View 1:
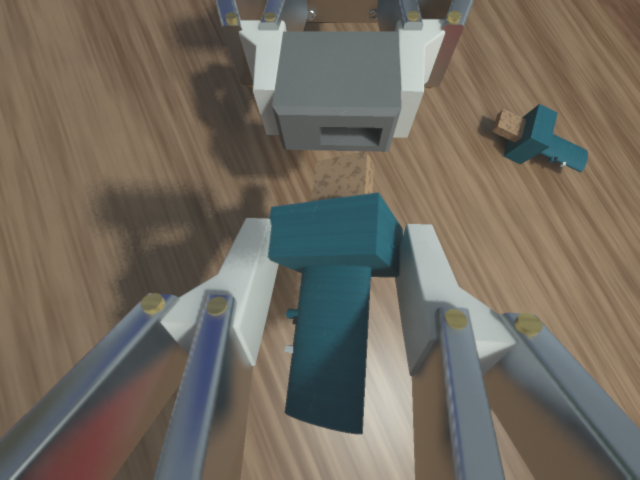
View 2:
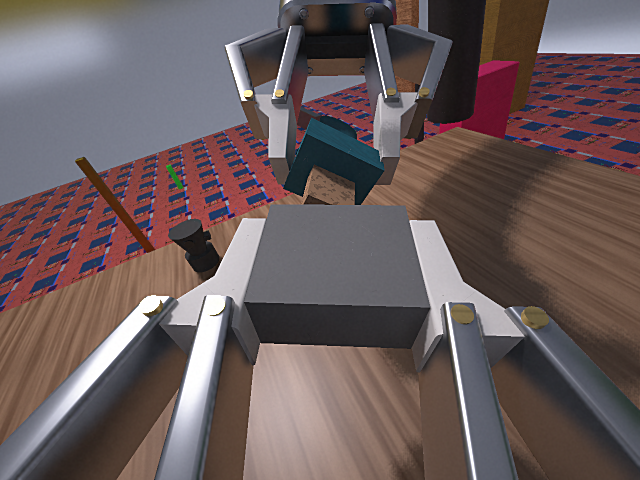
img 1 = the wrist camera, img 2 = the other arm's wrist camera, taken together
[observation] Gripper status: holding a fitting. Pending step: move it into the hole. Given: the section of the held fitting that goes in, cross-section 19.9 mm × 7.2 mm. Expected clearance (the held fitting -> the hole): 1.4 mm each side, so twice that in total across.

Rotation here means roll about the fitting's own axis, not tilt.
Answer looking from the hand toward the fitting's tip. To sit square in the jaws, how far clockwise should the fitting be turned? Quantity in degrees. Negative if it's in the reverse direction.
25.5

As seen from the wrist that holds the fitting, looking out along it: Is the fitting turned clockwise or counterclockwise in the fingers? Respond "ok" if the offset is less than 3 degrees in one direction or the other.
counterclockwise

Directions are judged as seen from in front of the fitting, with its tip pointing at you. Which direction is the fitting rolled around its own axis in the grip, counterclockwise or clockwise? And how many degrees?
clockwise, 25.5 degrees
